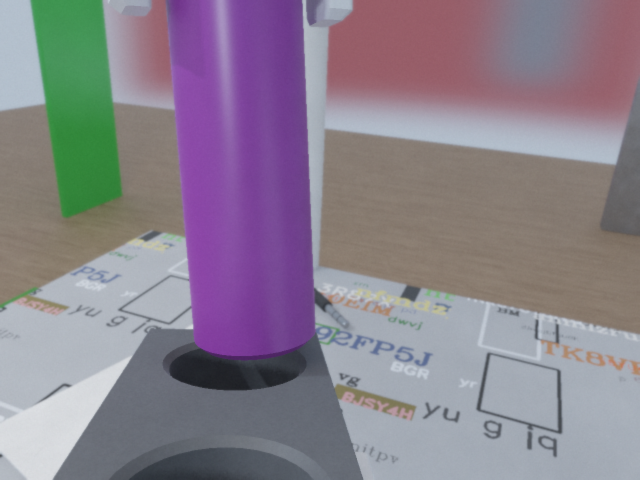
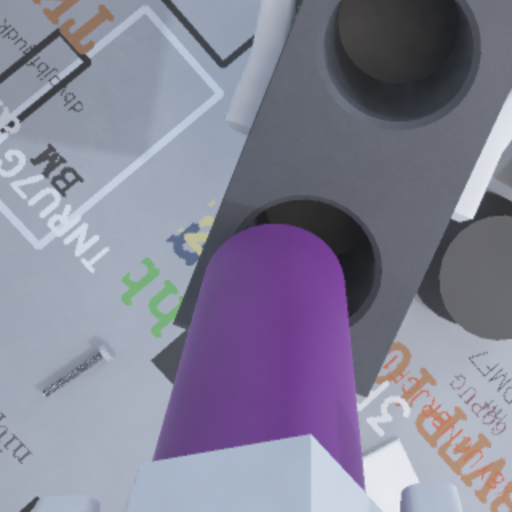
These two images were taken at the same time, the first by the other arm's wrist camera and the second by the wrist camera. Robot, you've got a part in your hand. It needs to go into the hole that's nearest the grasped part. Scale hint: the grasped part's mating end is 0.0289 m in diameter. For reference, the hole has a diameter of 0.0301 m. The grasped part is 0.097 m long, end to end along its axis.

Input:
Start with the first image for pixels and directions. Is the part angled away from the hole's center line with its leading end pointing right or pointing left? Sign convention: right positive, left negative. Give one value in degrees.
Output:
6
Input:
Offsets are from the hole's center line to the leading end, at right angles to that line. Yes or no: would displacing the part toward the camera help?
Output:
Yes
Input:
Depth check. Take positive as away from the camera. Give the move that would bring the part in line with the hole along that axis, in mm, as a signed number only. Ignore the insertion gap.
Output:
-4.2
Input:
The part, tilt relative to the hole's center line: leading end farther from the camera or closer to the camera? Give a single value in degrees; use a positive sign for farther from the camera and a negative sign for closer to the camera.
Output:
2
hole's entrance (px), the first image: [236, 360]
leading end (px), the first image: [256, 338]
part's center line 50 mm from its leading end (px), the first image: [243, 126]
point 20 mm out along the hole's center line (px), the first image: [239, 276]
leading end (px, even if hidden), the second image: [274, 286]
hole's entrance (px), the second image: [304, 269]
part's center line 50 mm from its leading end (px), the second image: [262, 424]
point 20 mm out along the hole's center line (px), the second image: [292, 311]
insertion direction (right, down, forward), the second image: [-0.02, -0.23, 0.97]
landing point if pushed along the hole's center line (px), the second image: [277, 278]
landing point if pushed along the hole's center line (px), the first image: [255, 354]
